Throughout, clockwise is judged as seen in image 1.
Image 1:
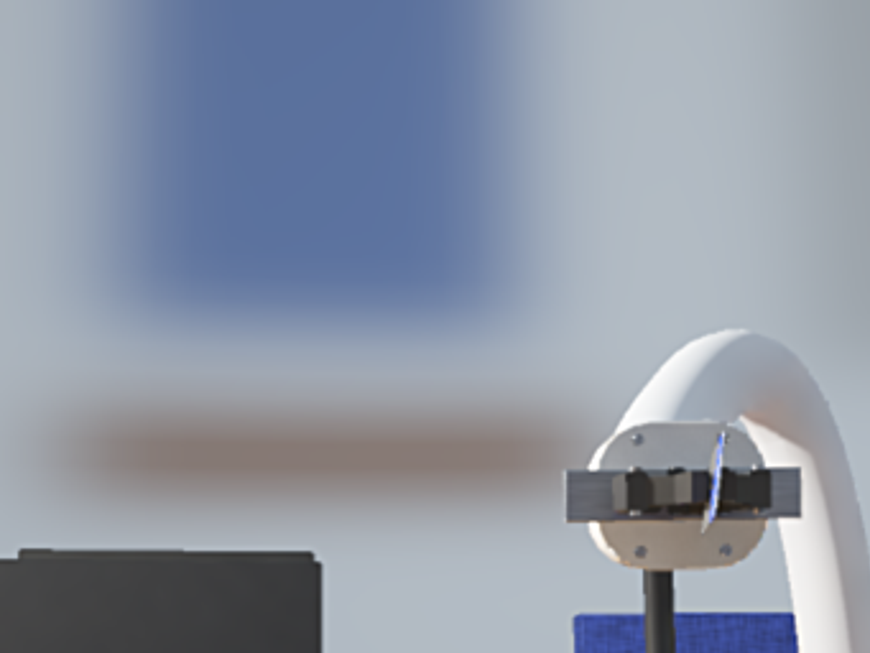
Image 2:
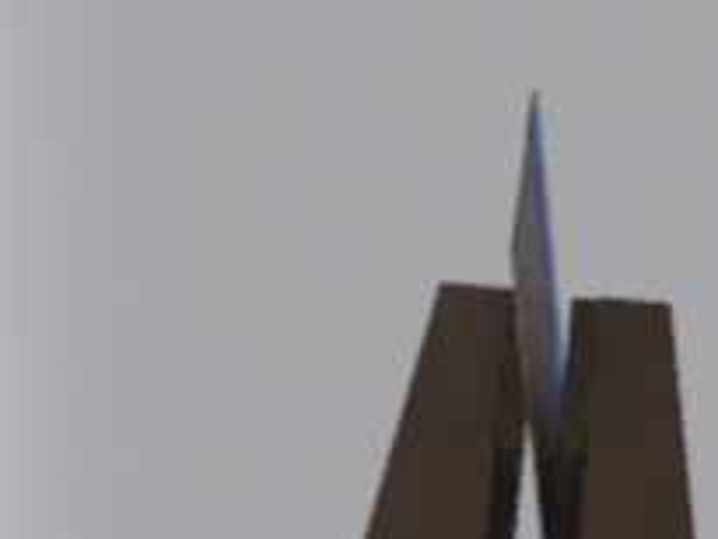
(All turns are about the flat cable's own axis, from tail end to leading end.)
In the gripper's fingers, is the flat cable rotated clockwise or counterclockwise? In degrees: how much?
Clockwise, 10°
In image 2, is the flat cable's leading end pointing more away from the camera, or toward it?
Away
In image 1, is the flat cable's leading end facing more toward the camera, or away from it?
Toward
